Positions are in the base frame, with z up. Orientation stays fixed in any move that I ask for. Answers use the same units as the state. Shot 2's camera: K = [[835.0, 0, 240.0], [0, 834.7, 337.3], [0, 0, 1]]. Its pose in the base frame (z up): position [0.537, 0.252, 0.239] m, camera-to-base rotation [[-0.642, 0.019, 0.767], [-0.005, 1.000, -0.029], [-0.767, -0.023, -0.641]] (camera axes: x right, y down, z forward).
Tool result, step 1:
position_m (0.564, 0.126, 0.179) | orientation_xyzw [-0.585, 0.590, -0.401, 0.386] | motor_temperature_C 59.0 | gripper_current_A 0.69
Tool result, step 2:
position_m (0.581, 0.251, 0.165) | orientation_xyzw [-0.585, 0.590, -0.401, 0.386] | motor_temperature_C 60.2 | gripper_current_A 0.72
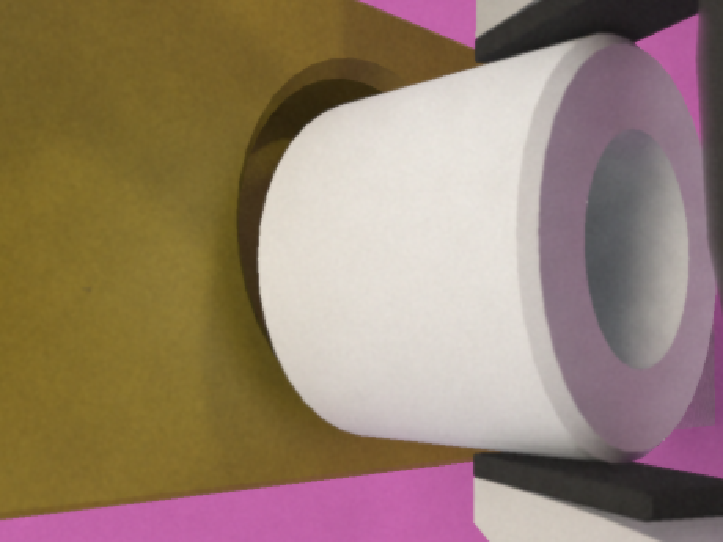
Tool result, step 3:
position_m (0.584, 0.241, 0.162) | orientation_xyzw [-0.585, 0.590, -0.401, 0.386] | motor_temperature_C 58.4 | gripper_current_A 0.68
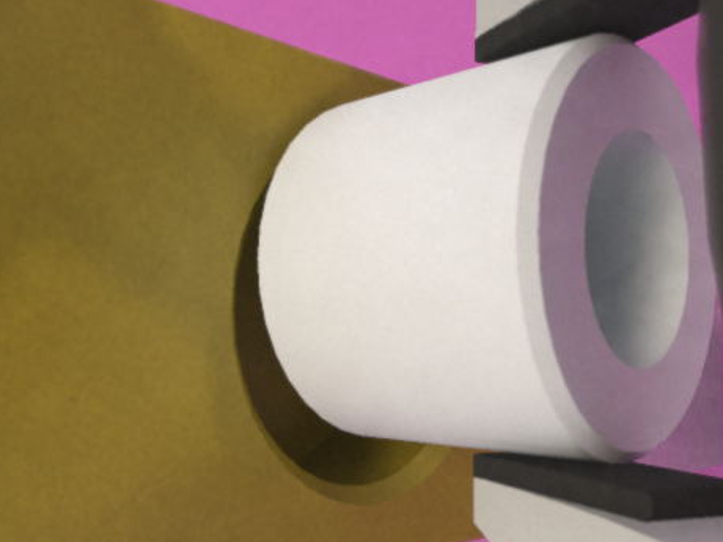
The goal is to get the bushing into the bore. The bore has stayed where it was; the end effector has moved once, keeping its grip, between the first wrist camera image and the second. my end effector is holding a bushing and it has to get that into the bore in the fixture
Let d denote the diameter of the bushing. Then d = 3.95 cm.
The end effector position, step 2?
(0.581, 0.251, 0.165)
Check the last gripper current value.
0.68 A
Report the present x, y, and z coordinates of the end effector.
(0.584, 0.241, 0.162)
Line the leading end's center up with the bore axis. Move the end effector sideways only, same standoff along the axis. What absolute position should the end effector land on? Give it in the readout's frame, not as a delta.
(0.584, 0.247, 0.162)
